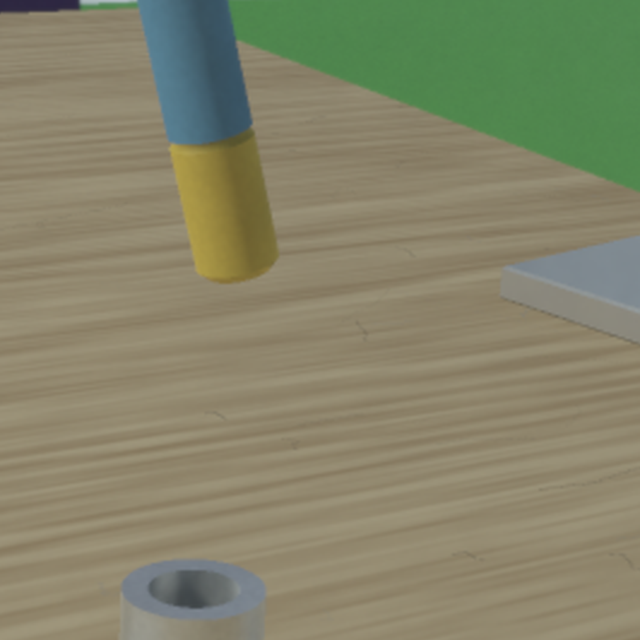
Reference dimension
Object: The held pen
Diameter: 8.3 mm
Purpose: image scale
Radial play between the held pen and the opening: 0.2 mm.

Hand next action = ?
Tilt the held pen's top 14 deg right and 3 deg away from the camera, pivoting on its leading end. Shift the held pen 0.31 cm left and 1.45 cm toward the camera. Then guide it straight in.
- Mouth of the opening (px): [193, 588]
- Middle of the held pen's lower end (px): [239, 271]
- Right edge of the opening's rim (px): [239, 590]
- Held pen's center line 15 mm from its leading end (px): [209, 126]
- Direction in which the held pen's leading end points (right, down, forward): [0.17, 0.91, 0.38]
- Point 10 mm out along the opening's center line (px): [197, 492]
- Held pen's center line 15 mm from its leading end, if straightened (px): [246, 122]
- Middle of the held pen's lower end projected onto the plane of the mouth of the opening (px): [228, 530]
